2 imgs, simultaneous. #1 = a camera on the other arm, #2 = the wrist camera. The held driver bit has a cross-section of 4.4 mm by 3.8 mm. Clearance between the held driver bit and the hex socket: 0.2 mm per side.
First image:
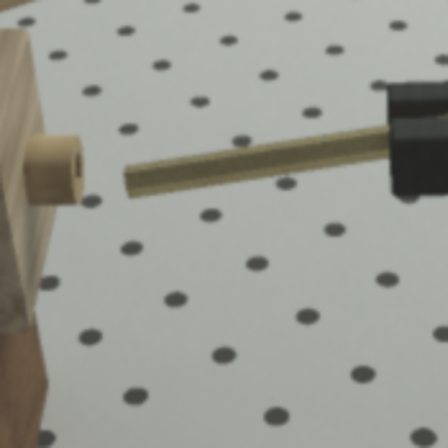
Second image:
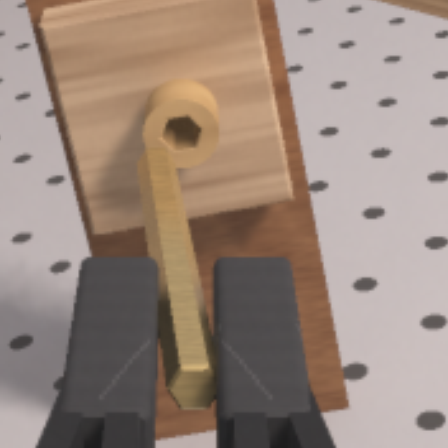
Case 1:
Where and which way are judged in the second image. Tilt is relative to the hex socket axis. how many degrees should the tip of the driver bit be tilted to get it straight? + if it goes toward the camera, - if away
+6.5°
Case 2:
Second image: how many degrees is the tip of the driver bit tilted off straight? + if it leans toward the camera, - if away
-6.5°
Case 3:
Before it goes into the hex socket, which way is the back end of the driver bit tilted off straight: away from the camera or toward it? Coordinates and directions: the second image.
The back end is tilted 6.5° toward the camera.
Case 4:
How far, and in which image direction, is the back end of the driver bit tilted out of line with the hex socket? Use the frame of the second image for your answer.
4.5° to the right
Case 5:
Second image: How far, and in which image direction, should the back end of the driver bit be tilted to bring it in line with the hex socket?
4.5° to the left
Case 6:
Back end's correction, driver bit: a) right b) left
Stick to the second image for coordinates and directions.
b
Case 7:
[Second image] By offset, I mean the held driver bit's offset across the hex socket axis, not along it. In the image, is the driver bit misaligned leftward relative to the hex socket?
Yes
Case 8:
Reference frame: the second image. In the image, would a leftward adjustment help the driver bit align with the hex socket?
No
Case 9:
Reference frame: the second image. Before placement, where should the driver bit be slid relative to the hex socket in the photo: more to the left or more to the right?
It should be slid more to the right.
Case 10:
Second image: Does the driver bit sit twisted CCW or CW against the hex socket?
It sits twisted 11.2° CW.
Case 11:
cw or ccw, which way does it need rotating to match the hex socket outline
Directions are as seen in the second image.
ccw
